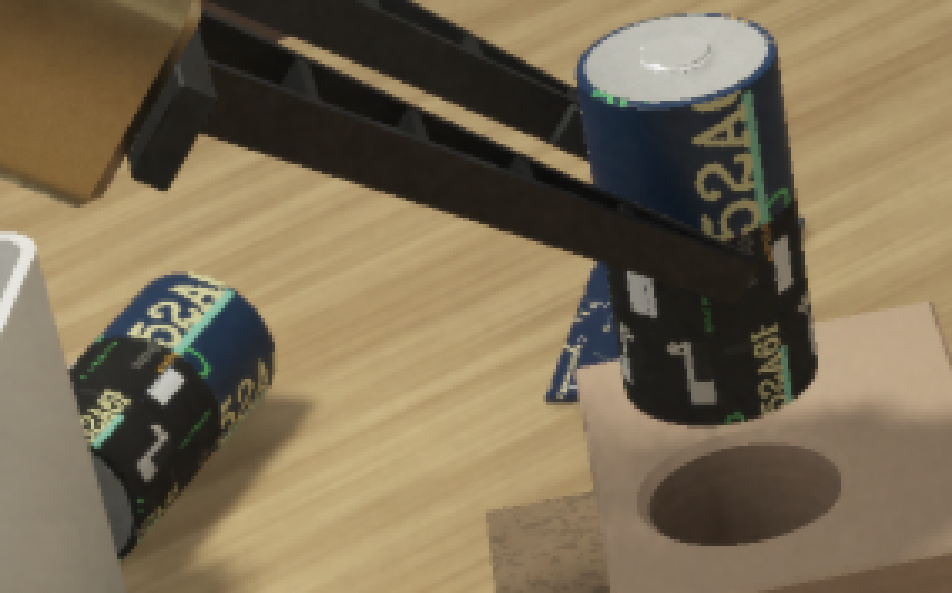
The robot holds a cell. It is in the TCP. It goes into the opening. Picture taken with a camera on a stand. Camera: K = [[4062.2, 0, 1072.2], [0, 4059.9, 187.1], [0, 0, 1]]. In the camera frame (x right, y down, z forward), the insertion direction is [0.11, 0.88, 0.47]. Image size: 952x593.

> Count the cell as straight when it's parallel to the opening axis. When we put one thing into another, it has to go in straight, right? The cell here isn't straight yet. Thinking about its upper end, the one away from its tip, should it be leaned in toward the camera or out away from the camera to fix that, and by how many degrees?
Out away from the camera, 2 degrees.
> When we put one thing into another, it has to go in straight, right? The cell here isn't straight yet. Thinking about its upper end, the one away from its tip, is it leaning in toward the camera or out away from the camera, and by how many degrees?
In toward the camera, 2 degrees.
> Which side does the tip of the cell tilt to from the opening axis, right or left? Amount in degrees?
Left, 2°
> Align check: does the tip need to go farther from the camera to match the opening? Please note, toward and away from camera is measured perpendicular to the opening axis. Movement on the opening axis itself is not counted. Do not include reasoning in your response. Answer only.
No
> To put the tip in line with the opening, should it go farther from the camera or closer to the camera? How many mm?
Closer, 2.9 mm
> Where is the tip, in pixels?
[721, 375]
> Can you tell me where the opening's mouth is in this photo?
[743, 486]
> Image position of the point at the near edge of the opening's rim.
[752, 537]
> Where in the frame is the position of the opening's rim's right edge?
[839, 468]
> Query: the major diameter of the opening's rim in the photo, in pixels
195 px
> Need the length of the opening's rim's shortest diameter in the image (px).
100 px
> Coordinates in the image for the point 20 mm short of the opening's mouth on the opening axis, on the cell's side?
[726, 386]
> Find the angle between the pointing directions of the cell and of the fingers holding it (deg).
52°
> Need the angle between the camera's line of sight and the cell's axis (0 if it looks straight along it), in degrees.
59°
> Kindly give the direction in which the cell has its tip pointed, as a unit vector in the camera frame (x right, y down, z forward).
[0.08, 0.87, 0.49]
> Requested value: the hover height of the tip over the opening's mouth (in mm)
20.6 mm
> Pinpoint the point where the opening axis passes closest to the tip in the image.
[725, 383]
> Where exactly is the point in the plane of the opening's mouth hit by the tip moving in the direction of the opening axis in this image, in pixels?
[739, 477]
